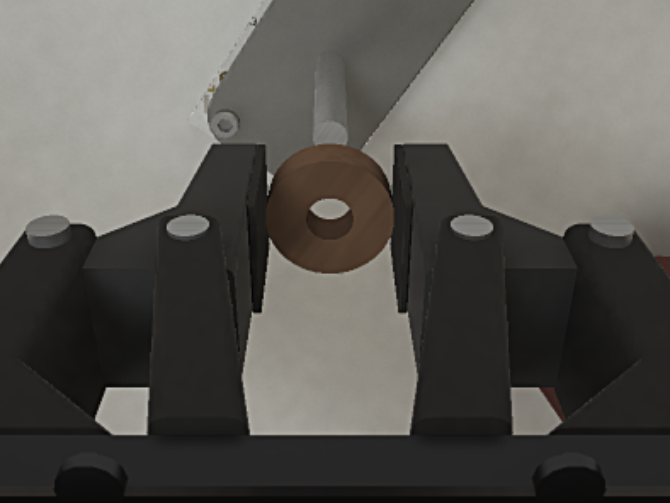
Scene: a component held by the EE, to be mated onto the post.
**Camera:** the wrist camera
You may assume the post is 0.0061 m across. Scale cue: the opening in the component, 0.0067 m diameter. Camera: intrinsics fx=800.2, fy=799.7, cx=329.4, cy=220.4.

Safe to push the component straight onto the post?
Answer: Yes. It's lined up and straight, so push it straight on.
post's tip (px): (330, 137)
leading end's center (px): (329, 199)
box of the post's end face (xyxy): [312, 121, 347, 153]
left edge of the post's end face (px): (312, 137)
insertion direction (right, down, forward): [0.00, -0.49, 0.87]
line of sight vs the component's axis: 28°
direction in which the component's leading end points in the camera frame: [0.00, -0.49, 0.87]
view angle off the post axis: 24°
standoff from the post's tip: 23 mm
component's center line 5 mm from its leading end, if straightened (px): (329, 215)
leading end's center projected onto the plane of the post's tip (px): (329, 136)
